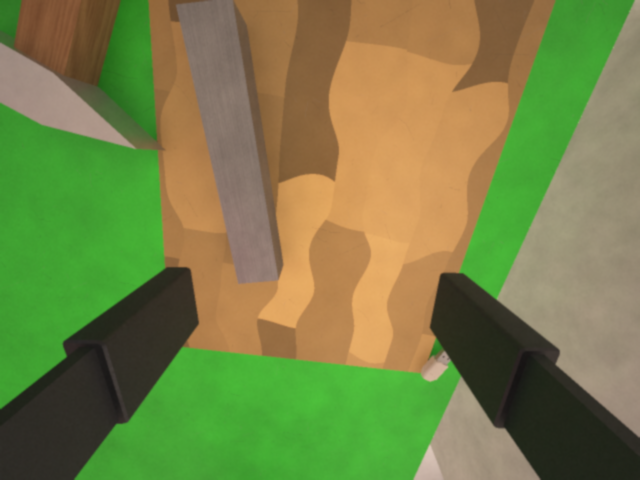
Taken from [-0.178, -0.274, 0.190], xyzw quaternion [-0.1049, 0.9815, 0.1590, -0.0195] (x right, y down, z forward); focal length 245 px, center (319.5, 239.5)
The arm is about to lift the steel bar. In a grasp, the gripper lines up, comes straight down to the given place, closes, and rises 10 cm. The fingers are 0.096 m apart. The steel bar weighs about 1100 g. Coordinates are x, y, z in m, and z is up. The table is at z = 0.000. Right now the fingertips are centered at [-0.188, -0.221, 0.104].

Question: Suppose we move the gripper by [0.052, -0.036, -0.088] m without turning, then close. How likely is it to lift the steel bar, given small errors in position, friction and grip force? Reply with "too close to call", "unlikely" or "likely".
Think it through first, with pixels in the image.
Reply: Open fingertips: [182, 168] and [323, 172]
Their height above the table: 0.016 m
Way in: clear.
The fingers overlap it by 0.012 m from their tips.
Width at the pads: 0.031 m
Once gripped, the pads press on it about 5° from head-on.
Weight: about 1100 g
Center of mass: [242, 164], 0.004 m horizontally from the middle of where it's gripped
The pads can hold that.
Answer: likely
